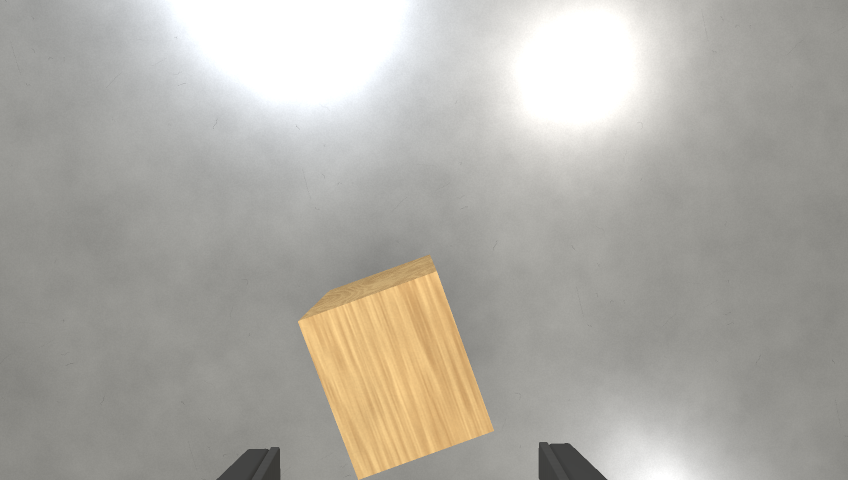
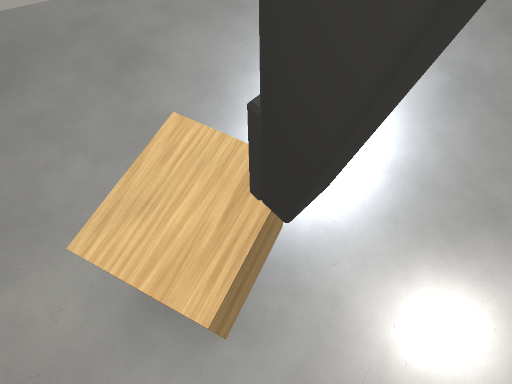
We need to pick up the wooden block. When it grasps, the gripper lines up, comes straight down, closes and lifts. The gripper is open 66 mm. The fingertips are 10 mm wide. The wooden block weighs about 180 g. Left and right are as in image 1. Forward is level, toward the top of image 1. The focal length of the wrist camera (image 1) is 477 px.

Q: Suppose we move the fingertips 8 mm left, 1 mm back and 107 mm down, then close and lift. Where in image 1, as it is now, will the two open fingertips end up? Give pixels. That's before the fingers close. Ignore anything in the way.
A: (325, 348) and (463, 346)

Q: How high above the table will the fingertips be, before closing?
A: 37 mm

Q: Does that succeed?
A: No.
